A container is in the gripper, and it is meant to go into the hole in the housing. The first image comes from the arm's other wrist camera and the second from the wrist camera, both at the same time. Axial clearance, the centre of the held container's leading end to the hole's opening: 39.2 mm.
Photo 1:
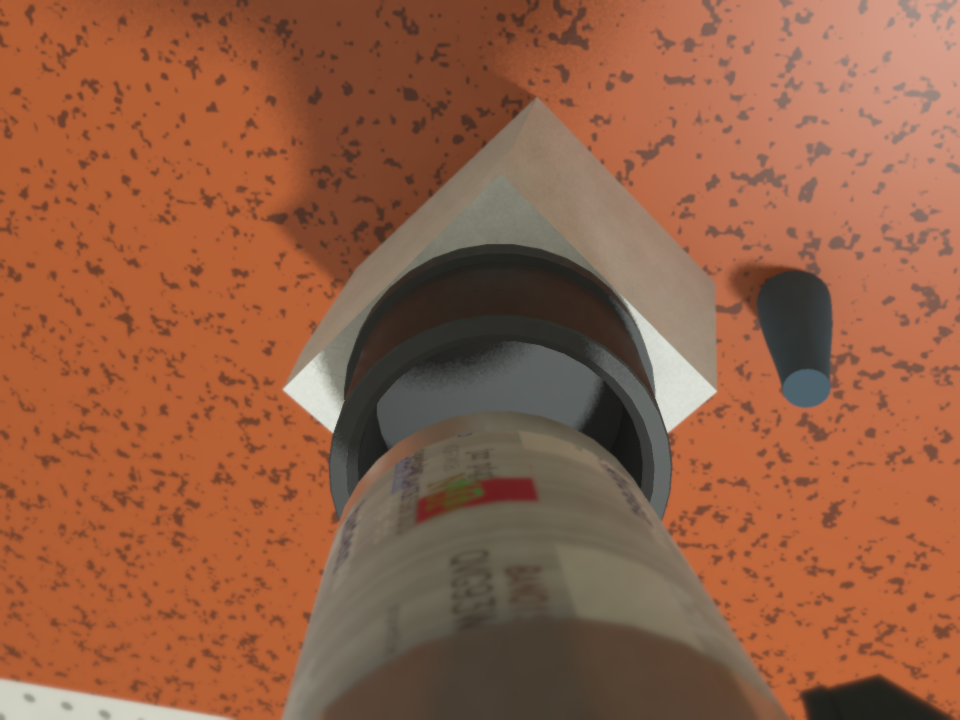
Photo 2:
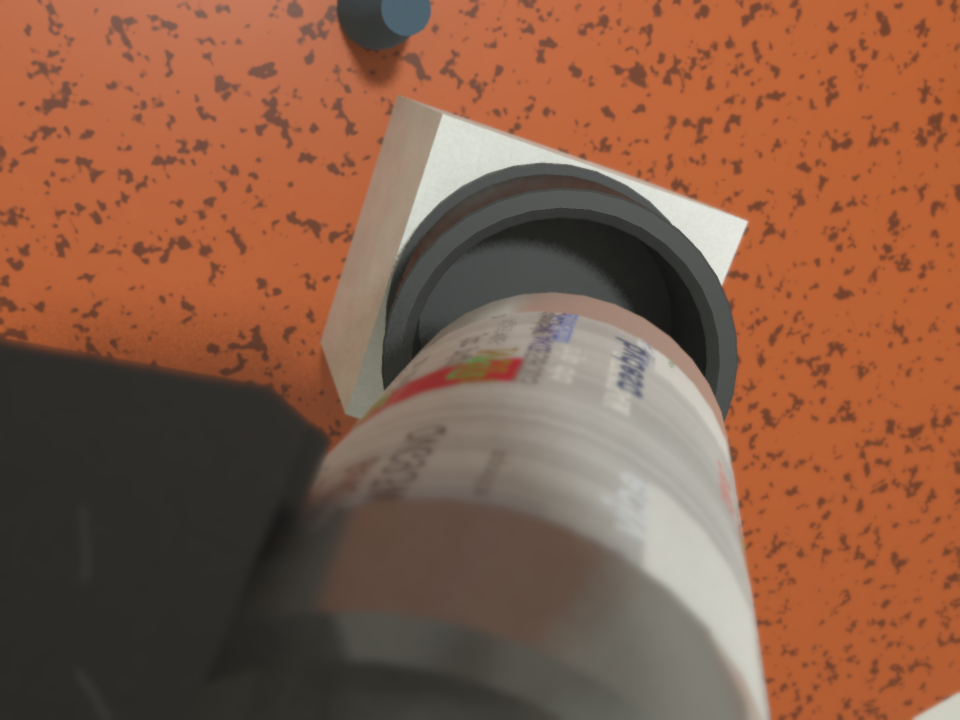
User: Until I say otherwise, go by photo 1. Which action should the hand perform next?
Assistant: Swing the container's rear end 3.3° to the left and 11.0° away from the viewer, pivoting on its leading end. Shift the container 0.5 cm away from the viewer. Then push it straight in.

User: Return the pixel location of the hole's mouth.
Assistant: (499, 478)

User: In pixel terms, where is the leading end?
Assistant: (495, 566)

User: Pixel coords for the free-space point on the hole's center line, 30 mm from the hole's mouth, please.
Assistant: (500, 563)

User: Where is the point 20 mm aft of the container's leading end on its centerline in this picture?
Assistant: (504, 622)

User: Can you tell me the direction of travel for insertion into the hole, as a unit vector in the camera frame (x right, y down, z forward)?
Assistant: [0.01, -0.36, 0.93]

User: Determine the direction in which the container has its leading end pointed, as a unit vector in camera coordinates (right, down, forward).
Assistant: [-0.04, -0.18, 0.98]

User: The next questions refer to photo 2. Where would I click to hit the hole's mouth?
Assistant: (560, 368)

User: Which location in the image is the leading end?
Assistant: (554, 455)

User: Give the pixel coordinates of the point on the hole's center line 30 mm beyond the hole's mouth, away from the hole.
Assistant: (577, 417)

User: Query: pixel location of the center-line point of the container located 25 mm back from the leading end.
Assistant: (532, 527)

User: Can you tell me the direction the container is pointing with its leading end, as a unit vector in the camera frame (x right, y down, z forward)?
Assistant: [0.18, -0.28, 0.94]

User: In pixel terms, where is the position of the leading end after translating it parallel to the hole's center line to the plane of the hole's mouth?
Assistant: (536, 384)

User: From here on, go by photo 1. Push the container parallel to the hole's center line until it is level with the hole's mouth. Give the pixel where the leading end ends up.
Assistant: (495, 453)

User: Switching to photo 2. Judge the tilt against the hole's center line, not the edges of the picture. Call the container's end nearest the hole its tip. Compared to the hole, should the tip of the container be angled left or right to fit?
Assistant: Left.

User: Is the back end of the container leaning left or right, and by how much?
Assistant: Left, 11.4°

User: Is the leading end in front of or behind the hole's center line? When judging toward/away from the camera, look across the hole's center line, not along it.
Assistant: Behind

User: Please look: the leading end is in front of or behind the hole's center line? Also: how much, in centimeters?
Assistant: 0.2 cm behind
